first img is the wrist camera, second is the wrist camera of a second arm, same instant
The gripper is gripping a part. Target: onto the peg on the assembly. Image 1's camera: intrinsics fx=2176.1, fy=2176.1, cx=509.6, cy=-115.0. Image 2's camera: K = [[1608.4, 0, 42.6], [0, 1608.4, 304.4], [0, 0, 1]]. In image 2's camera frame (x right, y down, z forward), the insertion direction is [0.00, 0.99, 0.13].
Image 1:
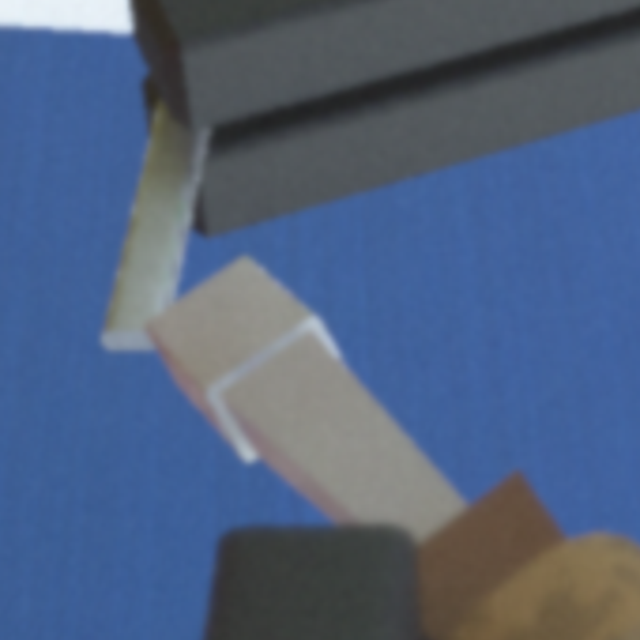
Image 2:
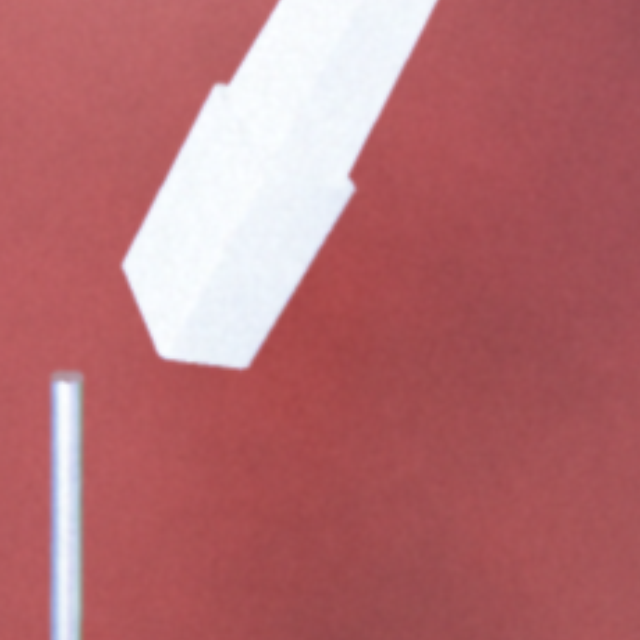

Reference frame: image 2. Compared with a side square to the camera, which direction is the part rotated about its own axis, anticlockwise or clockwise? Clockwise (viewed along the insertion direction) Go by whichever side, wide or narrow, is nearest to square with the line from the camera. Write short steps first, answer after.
Across its leading end, its midline runs from [138, 310] to [225, 323]
Square to the camera, that would run from [138, 292] to [226, 341]
So it's rolled about 35° anticlockwise
Answer: anticlockwise
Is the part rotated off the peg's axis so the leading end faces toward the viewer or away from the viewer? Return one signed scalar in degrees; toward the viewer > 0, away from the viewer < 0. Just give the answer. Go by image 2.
-29
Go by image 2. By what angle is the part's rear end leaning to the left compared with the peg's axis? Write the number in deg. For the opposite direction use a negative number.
-23
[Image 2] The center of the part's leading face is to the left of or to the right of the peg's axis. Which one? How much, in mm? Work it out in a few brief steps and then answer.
Leading end at [182, 317], peg at [67, 377]
Gap along the axis ≈ 5.8 mm
Pushed straight on, it lands at [181, 397]
Its miss has a component of 114.7 px to the right
Scale that way ≈ 13.55 px/mm
Offset = 114.7 / 13.55 = 8.5 mm
Answer: right, 8.5 mm
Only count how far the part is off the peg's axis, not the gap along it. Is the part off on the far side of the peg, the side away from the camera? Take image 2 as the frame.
No
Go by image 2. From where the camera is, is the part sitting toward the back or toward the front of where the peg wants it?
front
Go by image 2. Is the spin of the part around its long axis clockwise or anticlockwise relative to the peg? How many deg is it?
anticlockwise, 20°
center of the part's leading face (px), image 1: [213, 321]
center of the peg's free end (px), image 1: [133, 340]
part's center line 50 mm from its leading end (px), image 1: [474, 580]
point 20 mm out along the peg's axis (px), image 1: [91, 525]
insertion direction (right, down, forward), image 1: [0.02, -0.55, 0.83]
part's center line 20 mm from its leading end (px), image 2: [311, 86]
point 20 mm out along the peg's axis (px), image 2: [67, 114]
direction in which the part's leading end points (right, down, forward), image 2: [-0.36, 0.74, 0.57]
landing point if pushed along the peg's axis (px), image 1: [222, 271]
